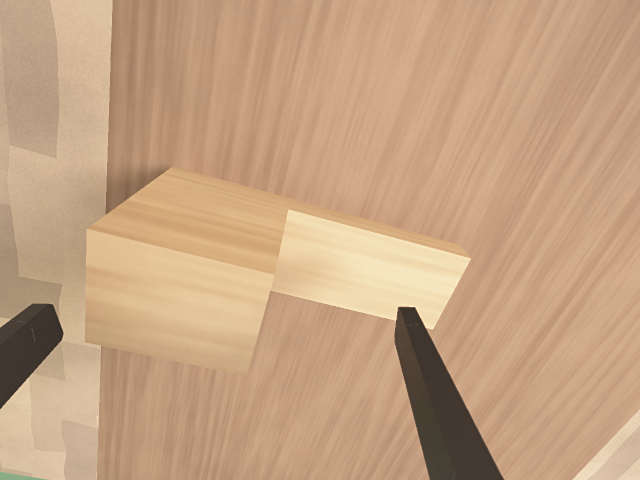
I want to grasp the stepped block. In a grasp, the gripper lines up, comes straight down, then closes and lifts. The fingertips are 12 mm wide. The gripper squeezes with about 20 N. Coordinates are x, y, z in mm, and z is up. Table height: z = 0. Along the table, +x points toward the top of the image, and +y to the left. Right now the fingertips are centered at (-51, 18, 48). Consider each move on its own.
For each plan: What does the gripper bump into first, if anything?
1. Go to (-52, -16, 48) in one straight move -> The stepped block
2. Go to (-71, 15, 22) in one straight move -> Nothing
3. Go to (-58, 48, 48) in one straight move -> Nothing
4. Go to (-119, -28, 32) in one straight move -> Nothing
